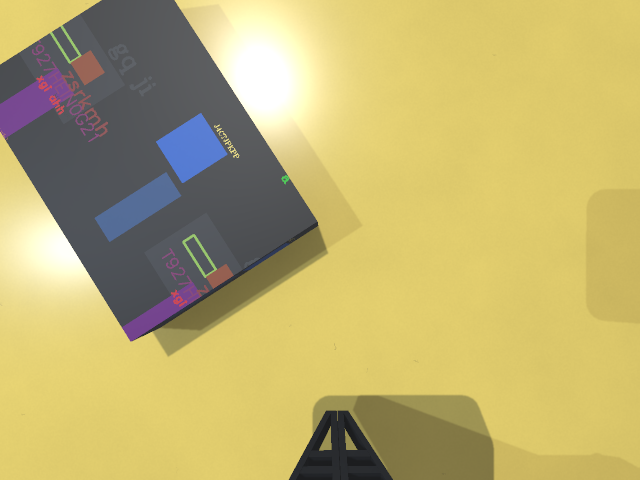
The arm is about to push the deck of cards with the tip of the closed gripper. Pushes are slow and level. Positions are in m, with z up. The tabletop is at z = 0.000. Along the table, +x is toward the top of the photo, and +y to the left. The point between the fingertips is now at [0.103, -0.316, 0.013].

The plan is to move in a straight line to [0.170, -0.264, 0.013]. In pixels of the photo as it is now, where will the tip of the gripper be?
[184, 212]

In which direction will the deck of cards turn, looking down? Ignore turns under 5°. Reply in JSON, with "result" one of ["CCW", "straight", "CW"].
{"result": "straight"}

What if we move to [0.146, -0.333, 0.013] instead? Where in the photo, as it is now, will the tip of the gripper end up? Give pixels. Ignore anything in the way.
[387, 286]
